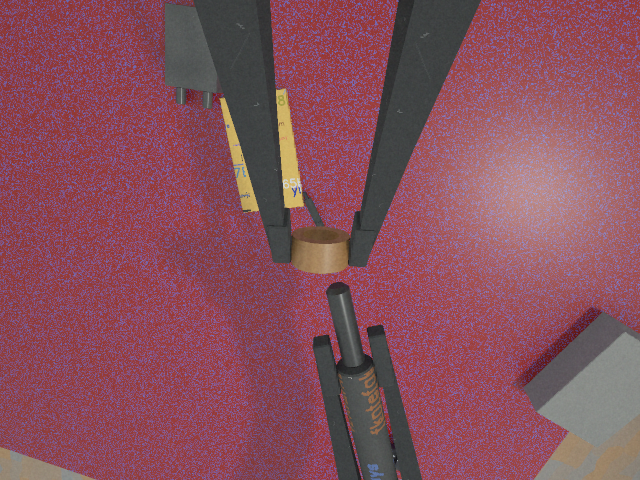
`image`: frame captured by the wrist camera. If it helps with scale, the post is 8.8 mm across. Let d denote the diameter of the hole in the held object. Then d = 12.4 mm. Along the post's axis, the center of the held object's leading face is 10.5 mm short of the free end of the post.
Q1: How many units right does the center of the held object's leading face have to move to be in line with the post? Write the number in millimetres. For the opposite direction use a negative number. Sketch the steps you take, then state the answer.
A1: Leading end at [319, 262], post at [336, 285]
Gap along the axis ≈ 10.5 mm
Pushed straight on, it lands at [325, 289]
Its miss has a component of 11.4 px left
Scale that way ≈ 2.79 px/mm
Offset = 11.4 / 2.79 = 4.1 mm
Final answer: +4.1
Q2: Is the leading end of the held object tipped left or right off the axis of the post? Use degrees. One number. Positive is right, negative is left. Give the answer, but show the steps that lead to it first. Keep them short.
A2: Leading end at [319, 262]
10 mm back along its center line: [320, 235]
If it were straight, that would be at [313, 236]
The difference has a component of 7.7 px right
At about 2.94 px/mm, that's 7.7 / 2.94 = 2.6 mm
Its back end leans asin(2.6 / 10) = 15° that way, so its leading end points left
Final answer: -15
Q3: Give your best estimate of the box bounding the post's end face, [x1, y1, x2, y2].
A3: [329, 281, 344, 289]
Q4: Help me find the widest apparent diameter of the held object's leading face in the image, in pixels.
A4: 57 px
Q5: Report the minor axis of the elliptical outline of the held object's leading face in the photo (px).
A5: 21 px
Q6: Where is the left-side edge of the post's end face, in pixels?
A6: [329, 287]
